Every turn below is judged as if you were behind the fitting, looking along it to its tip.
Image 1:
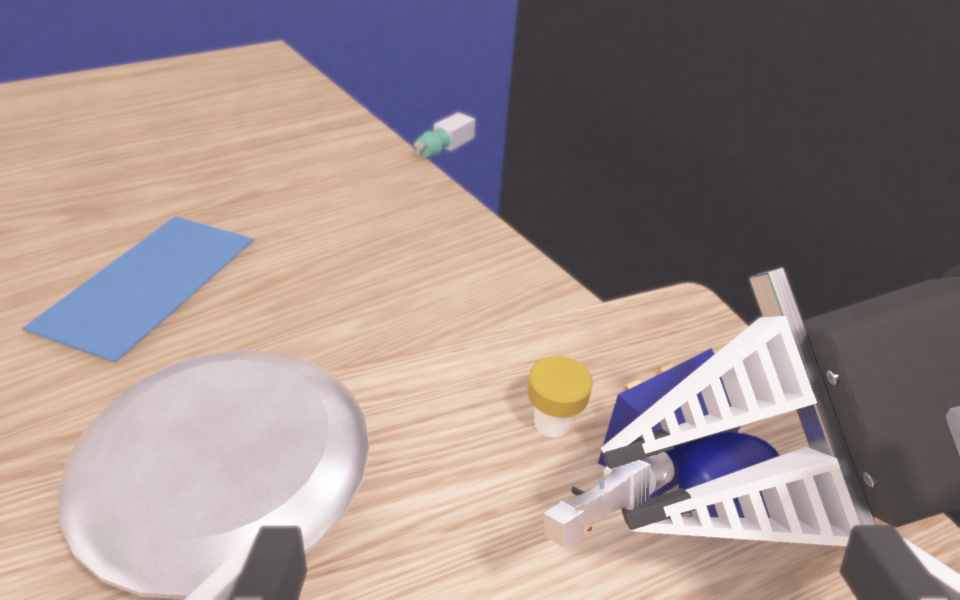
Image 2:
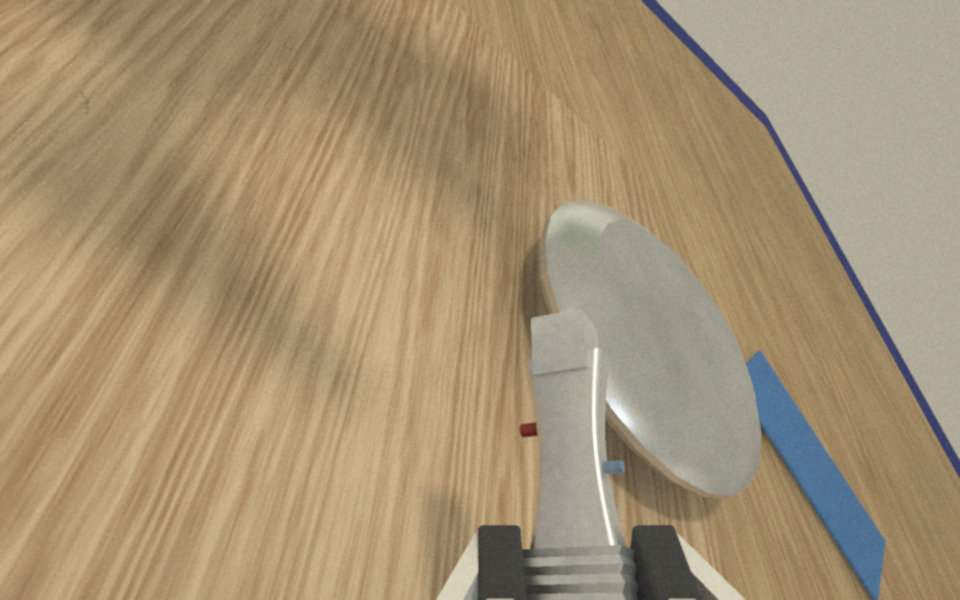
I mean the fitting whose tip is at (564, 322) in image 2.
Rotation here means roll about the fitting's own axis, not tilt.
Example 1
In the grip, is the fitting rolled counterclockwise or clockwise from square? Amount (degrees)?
24° counterclockwise
